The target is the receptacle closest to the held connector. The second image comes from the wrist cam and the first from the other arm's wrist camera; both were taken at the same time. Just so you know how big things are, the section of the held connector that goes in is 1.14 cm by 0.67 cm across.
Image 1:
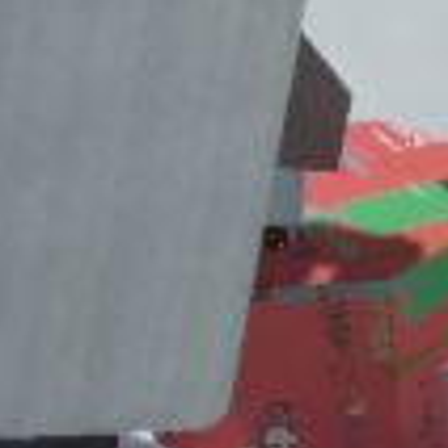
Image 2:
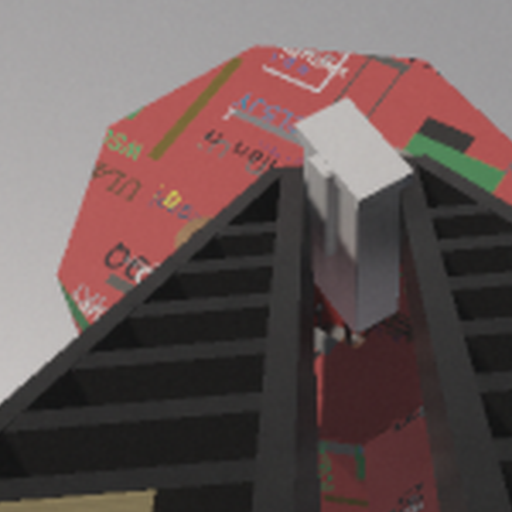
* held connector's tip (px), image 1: (283, 209)
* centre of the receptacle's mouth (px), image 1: (275, 232)
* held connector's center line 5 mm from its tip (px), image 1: (280, 180)
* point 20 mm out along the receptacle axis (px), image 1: (258, 111)
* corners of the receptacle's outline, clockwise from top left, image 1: (241, 222), (284, 212), (309, 241), (265, 252)
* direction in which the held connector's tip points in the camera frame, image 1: [-0.02, 0.79, 0.61]
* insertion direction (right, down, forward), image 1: [0.03, 0.80, 0.60]
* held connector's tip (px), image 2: (352, 290)
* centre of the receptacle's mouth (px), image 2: (332, 307)
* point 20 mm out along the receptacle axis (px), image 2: (323, 217)
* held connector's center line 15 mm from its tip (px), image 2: (352, 219)
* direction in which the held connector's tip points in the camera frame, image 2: [0.03, 0.69, 0.73]
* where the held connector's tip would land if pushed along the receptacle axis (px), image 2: (353, 310)
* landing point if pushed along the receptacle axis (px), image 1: (286, 237)

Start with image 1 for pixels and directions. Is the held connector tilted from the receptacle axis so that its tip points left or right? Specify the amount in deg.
3 degrees left

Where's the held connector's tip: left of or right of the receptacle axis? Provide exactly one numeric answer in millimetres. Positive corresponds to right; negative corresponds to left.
+2

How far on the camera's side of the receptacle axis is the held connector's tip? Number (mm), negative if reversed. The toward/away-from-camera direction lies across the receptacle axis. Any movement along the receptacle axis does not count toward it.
+2

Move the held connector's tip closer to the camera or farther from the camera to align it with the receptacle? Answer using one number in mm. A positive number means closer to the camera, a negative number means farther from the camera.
-2

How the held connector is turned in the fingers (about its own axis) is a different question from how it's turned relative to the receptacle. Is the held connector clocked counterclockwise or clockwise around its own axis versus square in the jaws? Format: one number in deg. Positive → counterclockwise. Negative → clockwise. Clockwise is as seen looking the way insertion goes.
+30

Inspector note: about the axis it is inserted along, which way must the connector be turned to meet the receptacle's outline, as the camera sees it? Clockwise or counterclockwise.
counterclockwise

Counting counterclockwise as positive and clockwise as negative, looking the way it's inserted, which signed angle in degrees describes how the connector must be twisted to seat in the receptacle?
25°

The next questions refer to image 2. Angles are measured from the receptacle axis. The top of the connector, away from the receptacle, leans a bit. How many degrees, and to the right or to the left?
3° to the right
